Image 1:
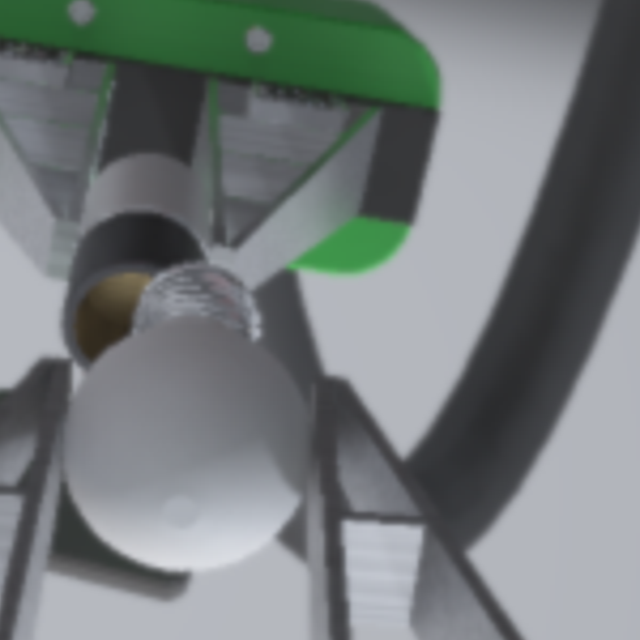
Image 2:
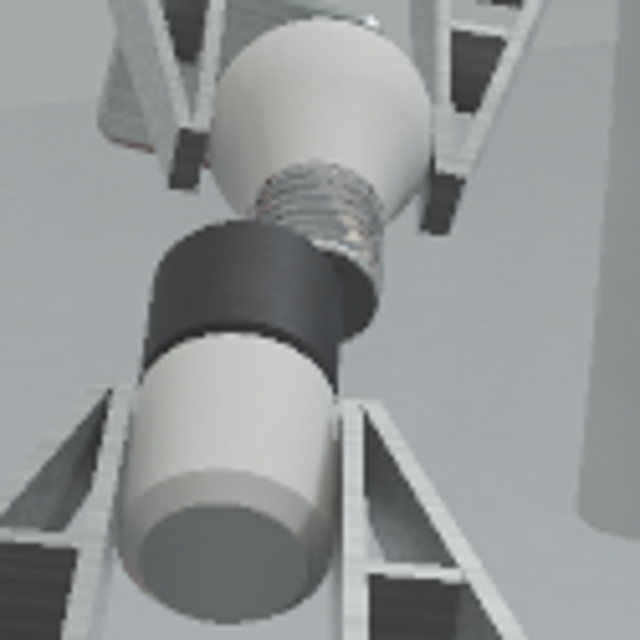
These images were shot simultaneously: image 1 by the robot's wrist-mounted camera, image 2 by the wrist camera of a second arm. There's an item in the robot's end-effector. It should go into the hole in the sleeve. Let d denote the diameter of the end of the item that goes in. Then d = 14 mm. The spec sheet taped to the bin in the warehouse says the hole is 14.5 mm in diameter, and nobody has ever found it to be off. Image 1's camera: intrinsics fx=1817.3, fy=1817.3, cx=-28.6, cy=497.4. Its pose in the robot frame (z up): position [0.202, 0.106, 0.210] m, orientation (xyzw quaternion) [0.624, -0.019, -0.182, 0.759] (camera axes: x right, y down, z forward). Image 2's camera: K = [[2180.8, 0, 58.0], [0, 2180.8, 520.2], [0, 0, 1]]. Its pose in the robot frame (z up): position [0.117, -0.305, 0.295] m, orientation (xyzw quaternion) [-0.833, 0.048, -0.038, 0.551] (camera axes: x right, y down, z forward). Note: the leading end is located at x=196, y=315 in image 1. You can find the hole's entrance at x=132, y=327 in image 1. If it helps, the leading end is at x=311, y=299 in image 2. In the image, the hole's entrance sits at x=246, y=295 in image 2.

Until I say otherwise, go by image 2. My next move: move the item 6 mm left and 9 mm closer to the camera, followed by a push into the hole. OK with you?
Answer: Yes. It's already straight, so go ahead.
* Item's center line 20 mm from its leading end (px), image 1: x=189, y=400
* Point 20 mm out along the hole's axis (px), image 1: x=122, y=408
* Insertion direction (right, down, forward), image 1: [0.13, -0.53, 0.83]
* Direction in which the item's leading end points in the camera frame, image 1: [0.14, -0.53, 0.84]
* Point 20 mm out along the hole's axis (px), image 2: x=257, y=172
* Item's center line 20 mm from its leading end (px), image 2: x=316, y=185
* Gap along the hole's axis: 11 mm
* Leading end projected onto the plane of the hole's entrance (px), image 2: x=307, y=372
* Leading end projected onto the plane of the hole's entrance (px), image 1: x=199, y=272
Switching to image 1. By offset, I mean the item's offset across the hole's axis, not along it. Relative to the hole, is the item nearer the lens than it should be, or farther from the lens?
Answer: Nearer
